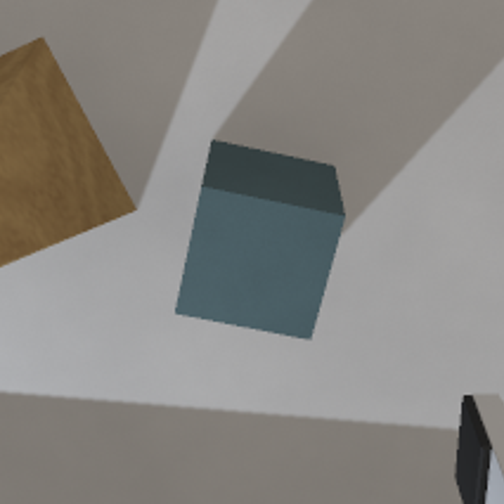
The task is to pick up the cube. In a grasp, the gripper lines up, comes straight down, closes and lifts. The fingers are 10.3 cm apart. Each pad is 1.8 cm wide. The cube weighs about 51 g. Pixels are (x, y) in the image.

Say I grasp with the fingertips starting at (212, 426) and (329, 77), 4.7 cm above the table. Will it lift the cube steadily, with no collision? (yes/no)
no
